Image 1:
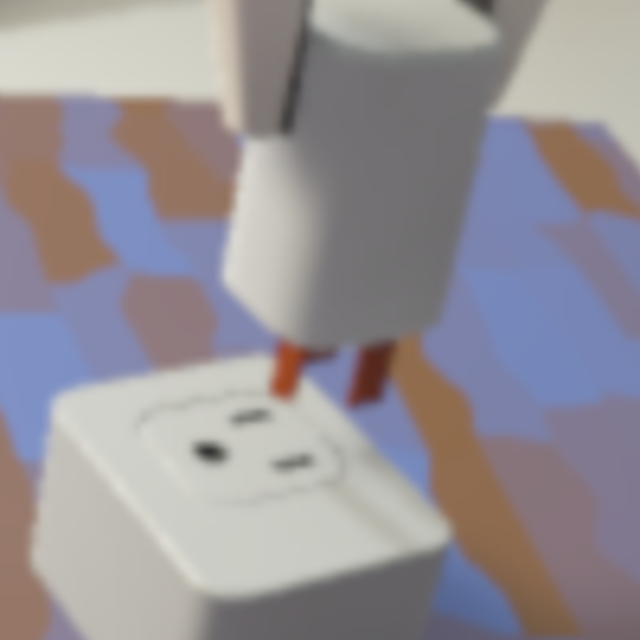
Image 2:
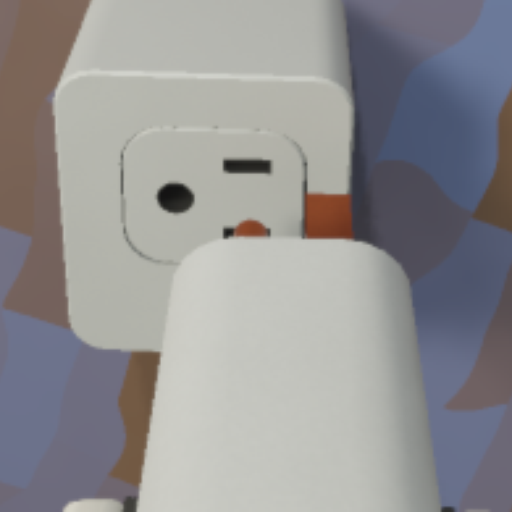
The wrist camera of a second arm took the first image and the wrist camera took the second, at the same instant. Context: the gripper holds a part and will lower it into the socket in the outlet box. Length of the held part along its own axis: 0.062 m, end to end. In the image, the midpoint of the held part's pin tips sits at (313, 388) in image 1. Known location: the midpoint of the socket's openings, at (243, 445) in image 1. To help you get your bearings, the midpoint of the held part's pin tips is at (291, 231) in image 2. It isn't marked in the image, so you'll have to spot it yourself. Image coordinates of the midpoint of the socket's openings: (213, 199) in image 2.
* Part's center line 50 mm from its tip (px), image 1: (375, 92)
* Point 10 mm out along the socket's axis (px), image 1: (254, 390)
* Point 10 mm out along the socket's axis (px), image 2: (208, 244)
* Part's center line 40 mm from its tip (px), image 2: (289, 479)
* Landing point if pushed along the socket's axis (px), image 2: (291, 197)
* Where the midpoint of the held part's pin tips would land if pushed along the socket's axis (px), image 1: (304, 429)
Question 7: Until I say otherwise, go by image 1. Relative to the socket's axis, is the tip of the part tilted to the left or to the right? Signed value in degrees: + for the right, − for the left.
0
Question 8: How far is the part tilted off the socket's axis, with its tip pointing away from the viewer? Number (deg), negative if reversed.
0
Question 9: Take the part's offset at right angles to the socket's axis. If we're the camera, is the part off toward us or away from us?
away from us
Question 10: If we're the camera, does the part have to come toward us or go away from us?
toward us
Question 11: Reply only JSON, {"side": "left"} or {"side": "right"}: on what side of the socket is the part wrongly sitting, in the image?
{"side": "right"}
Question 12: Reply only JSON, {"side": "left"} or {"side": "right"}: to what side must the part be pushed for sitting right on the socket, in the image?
{"side": "left"}
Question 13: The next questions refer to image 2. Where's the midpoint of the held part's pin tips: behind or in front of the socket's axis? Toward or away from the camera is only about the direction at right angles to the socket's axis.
In front
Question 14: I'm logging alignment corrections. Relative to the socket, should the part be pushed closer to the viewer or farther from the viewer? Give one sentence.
It should be pushed farther from the viewer.
